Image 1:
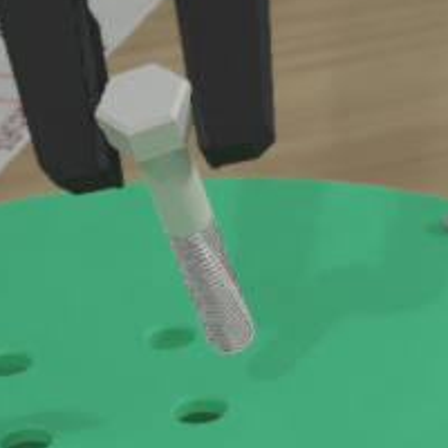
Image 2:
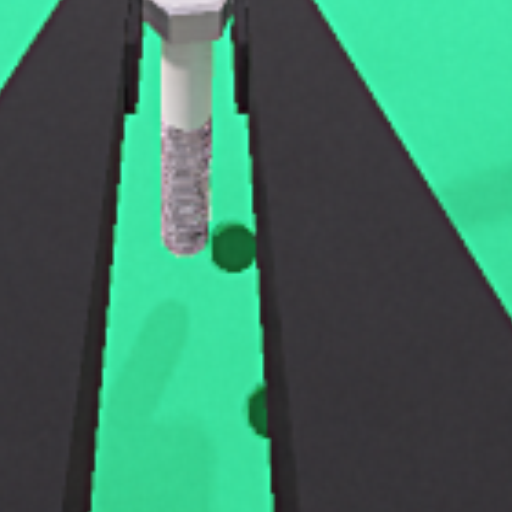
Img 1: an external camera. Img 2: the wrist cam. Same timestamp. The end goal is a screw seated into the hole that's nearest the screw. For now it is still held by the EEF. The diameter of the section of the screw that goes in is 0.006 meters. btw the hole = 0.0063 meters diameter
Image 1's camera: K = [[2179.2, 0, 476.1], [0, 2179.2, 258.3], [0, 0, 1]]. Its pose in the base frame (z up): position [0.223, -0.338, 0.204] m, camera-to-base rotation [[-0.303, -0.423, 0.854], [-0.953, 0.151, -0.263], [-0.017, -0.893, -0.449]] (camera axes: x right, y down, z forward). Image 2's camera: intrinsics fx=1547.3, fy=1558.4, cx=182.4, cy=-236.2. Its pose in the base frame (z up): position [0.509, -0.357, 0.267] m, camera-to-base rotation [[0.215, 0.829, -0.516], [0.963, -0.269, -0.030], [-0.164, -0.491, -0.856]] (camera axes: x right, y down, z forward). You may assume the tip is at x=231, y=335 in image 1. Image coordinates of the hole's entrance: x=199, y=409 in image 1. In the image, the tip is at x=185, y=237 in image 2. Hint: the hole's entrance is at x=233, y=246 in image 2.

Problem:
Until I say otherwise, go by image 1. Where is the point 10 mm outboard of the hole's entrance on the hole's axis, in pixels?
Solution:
x=193, y=338
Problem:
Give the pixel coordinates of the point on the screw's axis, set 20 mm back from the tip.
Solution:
x=193, y=234
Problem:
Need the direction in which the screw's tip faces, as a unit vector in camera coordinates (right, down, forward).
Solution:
[0.14, 0.62, 0.77]
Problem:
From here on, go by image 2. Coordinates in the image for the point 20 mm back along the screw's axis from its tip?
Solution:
x=186, y=128
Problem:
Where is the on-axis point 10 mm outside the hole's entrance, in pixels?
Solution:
x=222, y=228
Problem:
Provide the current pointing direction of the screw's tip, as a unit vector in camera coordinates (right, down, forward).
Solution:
[-0.01, 0.80, 0.59]
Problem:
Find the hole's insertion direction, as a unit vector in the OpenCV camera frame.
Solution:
[0.16, 0.49, 0.86]
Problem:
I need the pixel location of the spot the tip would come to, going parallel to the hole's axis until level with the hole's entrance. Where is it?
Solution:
x=197, y=254
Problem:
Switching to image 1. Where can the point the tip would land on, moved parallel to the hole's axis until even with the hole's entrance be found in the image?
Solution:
x=236, y=403
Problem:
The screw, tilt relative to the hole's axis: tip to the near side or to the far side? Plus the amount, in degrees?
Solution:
24° to the far side
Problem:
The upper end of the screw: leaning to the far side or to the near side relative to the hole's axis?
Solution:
Near side
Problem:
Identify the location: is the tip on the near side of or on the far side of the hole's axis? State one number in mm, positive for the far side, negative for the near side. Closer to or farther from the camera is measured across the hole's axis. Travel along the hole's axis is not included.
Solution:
1
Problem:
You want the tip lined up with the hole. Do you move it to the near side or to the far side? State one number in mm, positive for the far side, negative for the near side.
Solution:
-1
